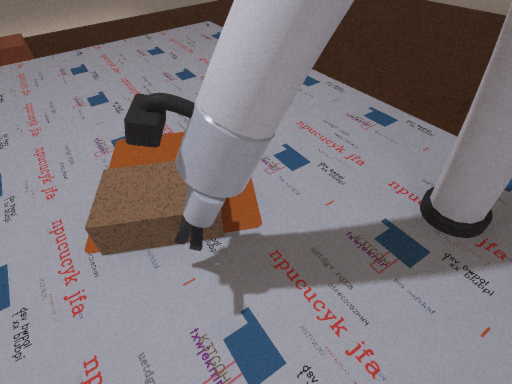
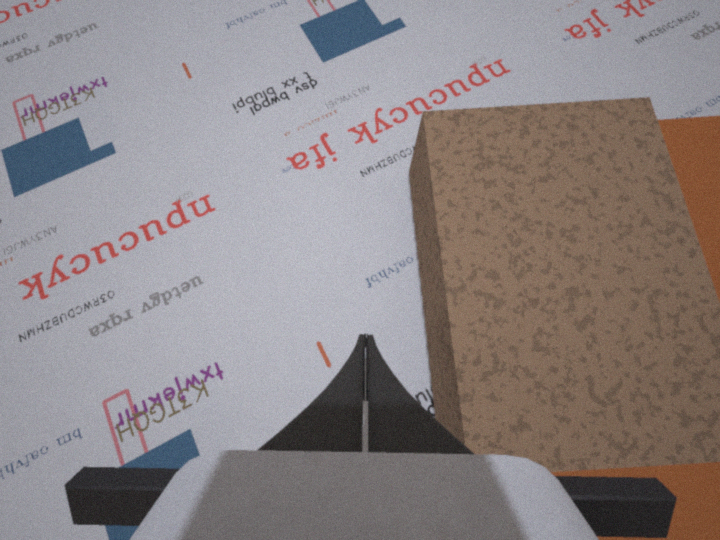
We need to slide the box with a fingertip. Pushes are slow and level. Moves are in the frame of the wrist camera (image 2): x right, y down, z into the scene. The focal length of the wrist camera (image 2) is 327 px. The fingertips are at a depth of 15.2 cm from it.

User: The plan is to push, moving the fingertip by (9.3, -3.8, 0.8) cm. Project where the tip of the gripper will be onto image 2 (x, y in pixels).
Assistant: (555, 265)

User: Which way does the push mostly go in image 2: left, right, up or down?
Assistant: right

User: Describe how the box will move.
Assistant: It slides along with almost no turn.
